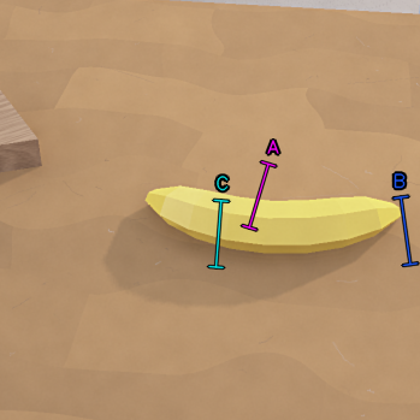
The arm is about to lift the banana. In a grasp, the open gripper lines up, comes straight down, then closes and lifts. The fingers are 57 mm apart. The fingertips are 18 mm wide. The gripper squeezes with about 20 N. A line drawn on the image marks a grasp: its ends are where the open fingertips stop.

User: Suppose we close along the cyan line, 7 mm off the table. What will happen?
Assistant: It's held firmly, and lifts cleanly.
